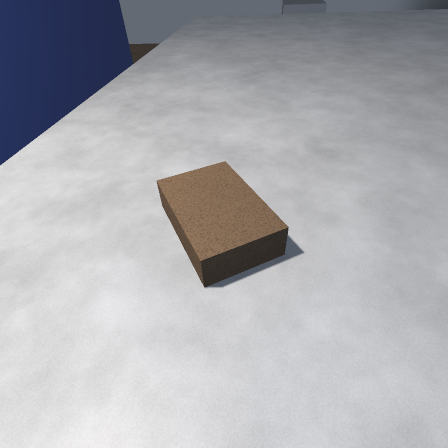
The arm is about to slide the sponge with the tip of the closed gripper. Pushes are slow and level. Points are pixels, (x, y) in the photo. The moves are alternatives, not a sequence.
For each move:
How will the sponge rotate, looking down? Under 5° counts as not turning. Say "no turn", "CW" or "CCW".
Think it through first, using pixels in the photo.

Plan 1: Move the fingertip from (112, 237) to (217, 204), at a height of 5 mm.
Center of mass: (216, 215)
Looking along the push, its line passes 20 mm left of the center of mass.
Pushing on the left turns it clockwise.
Answer: CW

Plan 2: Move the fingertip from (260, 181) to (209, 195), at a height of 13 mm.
Center of mass: (216, 215)
Looking along the push, its line passes 23 mm right of the center of mass.
Pushing on the right turns it counterclockwise.
Answer: CCW
